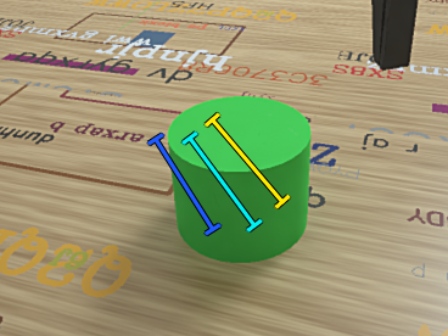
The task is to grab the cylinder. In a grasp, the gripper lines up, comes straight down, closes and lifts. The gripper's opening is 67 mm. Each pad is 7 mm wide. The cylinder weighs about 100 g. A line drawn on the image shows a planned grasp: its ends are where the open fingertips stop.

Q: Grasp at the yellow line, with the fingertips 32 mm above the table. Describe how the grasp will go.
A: It's held firmly, and lifts cleanly.
